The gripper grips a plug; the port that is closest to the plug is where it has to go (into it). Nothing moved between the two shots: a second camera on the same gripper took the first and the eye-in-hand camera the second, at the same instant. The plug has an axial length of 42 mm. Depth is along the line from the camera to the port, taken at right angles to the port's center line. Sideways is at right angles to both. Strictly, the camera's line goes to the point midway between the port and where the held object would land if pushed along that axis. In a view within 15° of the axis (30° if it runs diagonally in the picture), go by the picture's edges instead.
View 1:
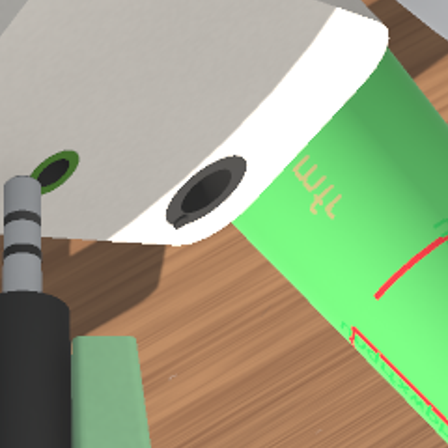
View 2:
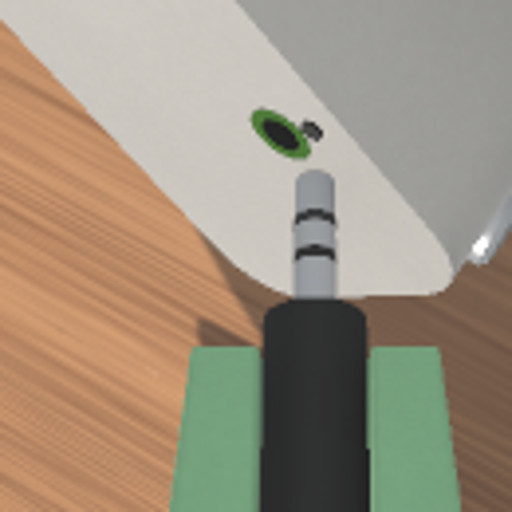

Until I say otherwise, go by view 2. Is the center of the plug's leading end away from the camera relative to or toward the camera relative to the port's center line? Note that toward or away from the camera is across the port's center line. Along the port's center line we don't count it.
away

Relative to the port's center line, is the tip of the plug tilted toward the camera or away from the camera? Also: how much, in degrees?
away, 12.8 degrees

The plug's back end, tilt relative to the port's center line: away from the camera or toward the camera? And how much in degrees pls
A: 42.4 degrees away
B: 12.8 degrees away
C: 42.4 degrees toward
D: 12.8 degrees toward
D

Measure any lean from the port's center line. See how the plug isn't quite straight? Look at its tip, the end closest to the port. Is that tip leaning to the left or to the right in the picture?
Left

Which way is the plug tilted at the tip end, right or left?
Left

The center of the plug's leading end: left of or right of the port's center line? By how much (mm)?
right, 4.6 mm

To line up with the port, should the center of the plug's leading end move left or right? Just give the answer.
left
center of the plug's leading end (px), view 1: (22, 182)
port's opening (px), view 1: (52, 172)
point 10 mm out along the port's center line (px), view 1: (110, 247)
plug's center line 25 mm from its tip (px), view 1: (22, 425)
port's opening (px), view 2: (280, 134)
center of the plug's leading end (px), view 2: (315, 178)
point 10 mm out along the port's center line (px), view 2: (215, 220)
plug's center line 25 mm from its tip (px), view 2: (315, 444)
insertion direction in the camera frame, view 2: [0.53, -0.76, 0.37]
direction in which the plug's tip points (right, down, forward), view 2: [0.00, -0.89, 0.45]
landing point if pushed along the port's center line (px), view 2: (320, 171)
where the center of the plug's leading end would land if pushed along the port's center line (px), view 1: (17, 176)

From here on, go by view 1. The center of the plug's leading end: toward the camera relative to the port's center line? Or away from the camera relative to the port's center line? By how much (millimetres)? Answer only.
toward, 3.7 mm

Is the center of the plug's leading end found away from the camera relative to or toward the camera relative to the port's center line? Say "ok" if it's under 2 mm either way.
toward
